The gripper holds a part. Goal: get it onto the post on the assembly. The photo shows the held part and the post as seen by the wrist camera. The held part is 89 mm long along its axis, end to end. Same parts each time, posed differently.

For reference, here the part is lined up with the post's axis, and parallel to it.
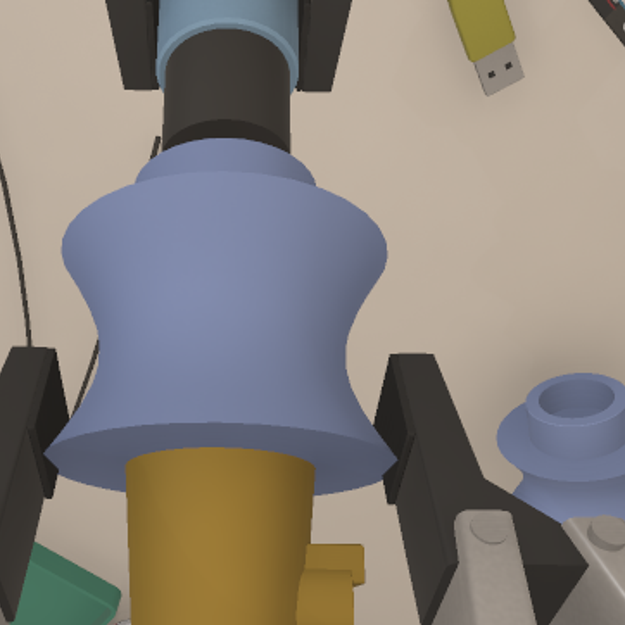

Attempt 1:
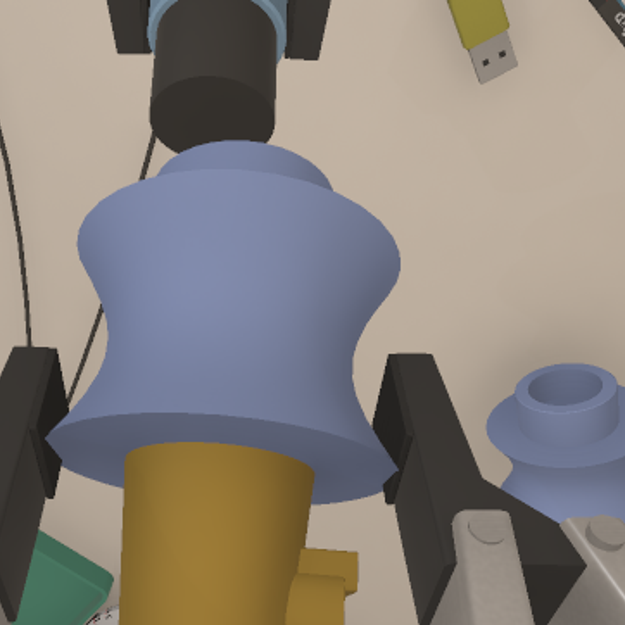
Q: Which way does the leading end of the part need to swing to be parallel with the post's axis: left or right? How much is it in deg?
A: left, 2 deg
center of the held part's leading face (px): (243, 200)
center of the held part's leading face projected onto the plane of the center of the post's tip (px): (246, 124)

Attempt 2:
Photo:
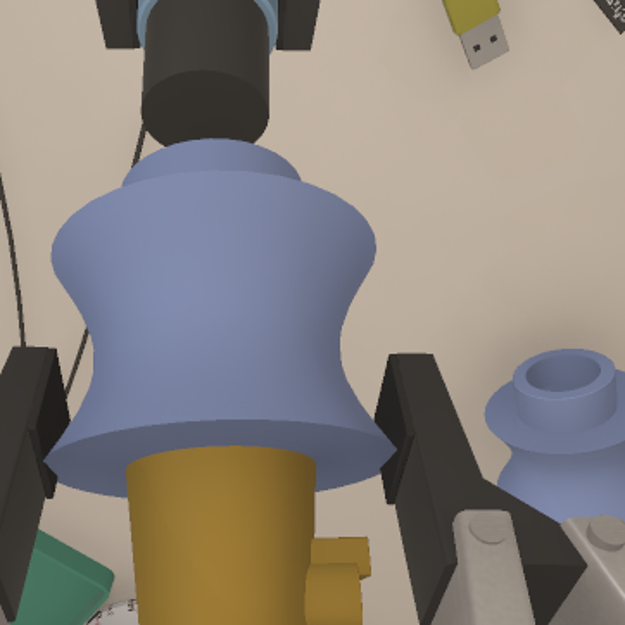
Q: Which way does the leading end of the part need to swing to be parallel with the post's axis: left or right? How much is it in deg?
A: right, 3 deg
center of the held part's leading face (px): (211, 197)
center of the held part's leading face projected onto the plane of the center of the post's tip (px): (213, 122)

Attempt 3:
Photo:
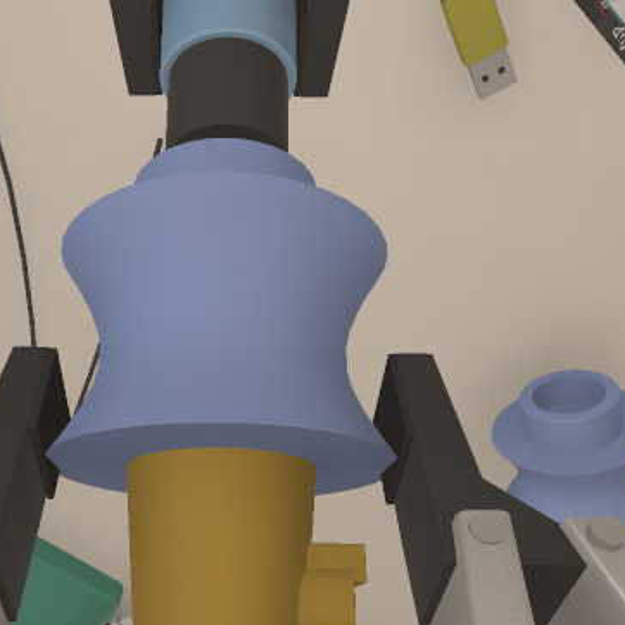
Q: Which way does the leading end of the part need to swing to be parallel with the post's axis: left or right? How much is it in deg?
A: 0 deg
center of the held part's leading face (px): (225, 196)
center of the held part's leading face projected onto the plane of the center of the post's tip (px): (225, 148)

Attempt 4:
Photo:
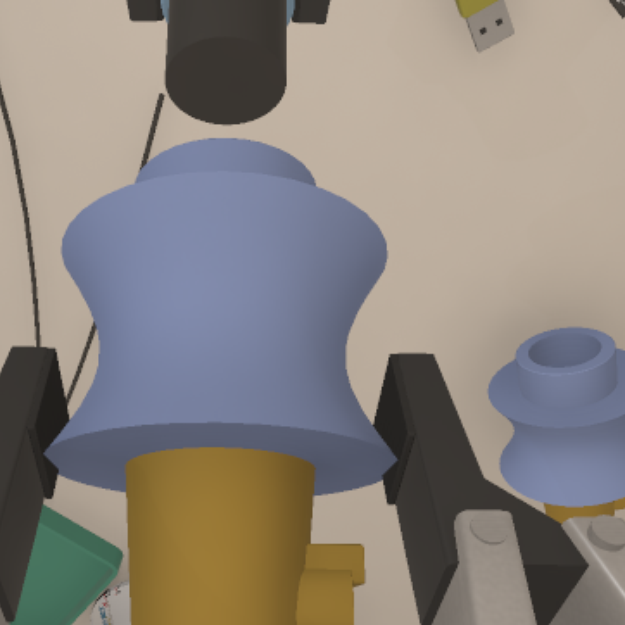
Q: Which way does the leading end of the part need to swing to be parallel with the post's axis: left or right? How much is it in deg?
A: 0 deg
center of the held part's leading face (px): (225, 196)
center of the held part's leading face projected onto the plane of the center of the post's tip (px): (228, 72)

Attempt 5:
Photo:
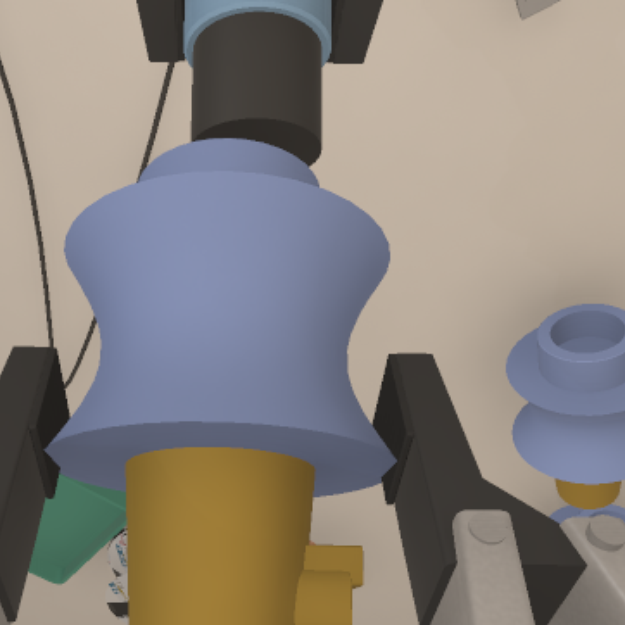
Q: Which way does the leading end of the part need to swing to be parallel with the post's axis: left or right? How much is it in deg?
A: 0 deg
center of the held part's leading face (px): (228, 196)
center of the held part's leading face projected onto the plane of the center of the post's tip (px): (229, 152)

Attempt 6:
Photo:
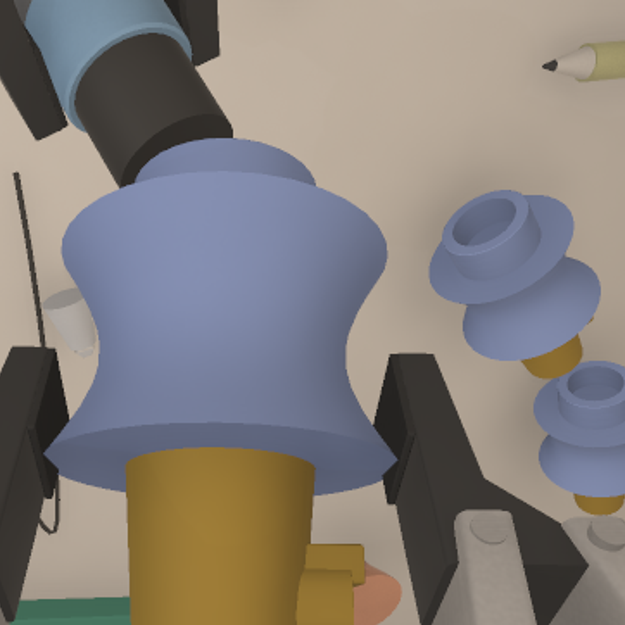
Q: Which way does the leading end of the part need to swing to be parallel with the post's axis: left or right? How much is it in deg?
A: left, 28 deg
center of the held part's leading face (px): (225, 196)
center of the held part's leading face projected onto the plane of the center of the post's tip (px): (194, 146)
